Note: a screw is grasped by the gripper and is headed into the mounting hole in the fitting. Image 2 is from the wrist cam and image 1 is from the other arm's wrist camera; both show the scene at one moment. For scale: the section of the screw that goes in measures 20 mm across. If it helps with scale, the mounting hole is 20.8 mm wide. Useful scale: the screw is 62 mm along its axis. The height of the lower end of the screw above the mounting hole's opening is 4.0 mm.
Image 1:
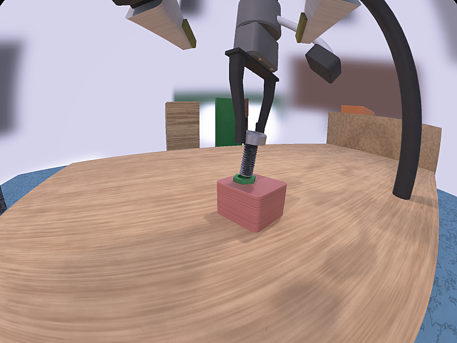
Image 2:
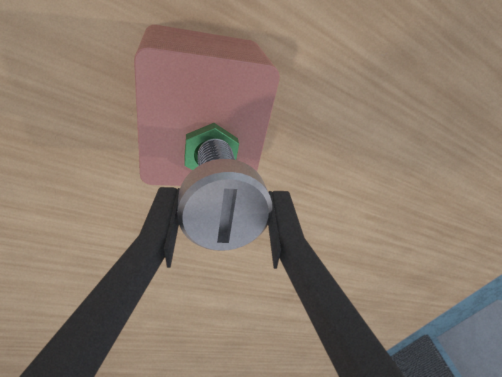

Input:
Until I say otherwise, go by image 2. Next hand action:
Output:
Tilt the screw's tail end 8.9° away from the viewer, pivoting on its tip. Shift the screw 2.1 mm to the left and 3.1 mm away from the viewer. Then push it straight in.
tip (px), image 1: (245, 174)
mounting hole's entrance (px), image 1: (244, 176)
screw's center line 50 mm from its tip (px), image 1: (252, 140)
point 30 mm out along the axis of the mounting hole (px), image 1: (245, 156)
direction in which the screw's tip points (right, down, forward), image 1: [-0.14, 0.92, 0.38]
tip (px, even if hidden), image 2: (215, 154)
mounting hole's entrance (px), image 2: (211, 155)
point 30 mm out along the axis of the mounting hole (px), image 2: (216, 187)
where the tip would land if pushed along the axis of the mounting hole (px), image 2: (214, 150)
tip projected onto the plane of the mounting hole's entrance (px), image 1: (245, 177)
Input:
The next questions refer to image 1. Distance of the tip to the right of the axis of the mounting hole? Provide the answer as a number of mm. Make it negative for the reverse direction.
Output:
+1.8
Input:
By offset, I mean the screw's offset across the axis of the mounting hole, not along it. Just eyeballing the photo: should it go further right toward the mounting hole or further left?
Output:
It should go further left.
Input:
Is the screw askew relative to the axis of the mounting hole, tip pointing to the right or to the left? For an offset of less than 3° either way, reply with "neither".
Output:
left
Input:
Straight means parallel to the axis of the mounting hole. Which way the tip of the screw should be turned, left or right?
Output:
It should be turned to the right.
